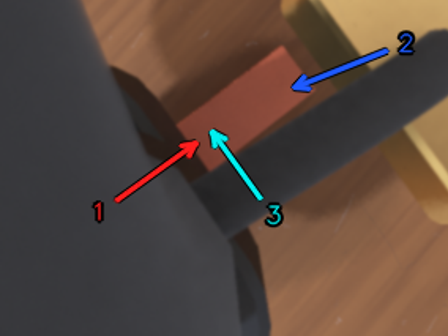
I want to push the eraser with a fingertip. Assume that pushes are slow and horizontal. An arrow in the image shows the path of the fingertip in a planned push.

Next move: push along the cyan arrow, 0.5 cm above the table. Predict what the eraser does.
It slides, and turns clockwise by about 30° (seen from above).
